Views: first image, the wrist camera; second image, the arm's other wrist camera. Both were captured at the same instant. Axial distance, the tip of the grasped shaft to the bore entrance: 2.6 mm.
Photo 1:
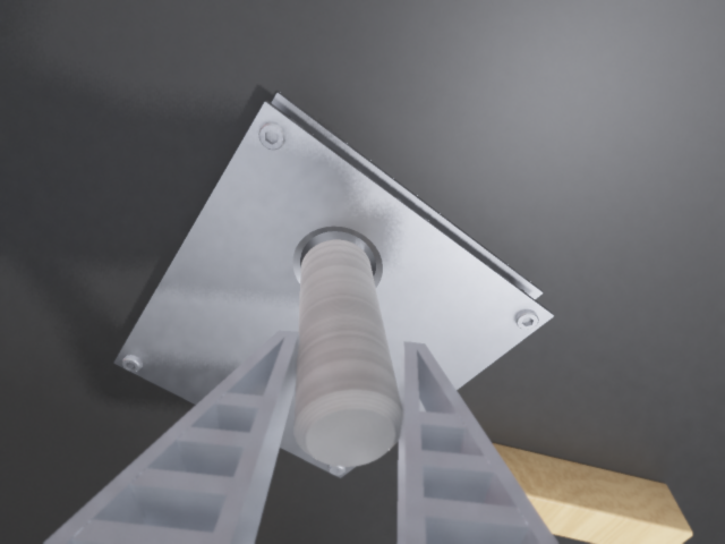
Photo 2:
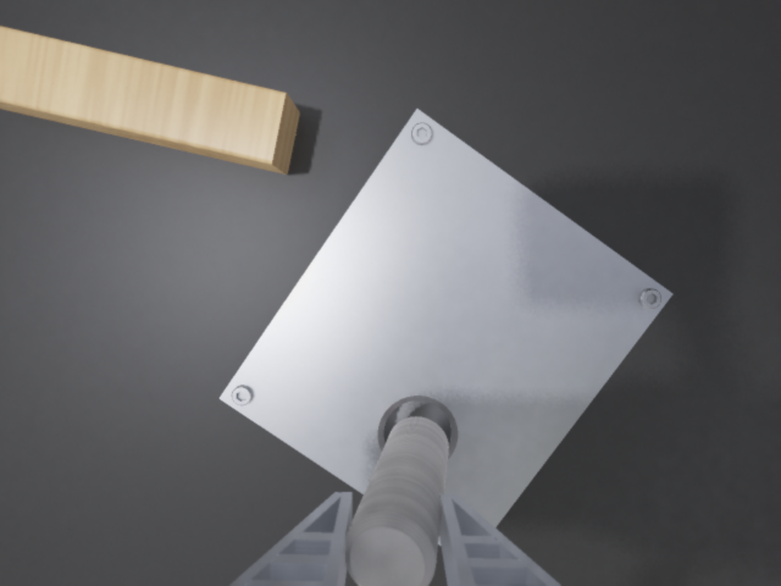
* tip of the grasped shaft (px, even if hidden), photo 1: (335, 266)
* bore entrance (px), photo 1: (337, 267)
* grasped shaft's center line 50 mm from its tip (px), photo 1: (348, 411)
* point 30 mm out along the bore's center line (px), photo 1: (320, 336)
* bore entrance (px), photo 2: (417, 434)
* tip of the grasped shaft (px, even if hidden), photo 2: (418, 443)
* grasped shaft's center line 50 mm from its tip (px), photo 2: (391, 544)
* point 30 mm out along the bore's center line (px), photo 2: (425, 482)
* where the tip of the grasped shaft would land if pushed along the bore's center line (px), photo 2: (418, 440)
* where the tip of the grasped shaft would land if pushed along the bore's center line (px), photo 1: (336, 262)

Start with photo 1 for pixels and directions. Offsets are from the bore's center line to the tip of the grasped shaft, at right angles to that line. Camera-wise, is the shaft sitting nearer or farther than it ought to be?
nearer

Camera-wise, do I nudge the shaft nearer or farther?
farther

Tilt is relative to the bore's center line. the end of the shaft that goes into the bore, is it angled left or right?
left

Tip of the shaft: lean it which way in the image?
Right

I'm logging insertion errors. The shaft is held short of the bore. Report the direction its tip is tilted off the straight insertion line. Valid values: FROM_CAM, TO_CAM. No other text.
FROM_CAM

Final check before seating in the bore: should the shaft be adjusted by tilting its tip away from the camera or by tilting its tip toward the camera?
It should be adjusted by tilting its tip 3° toward the camera.
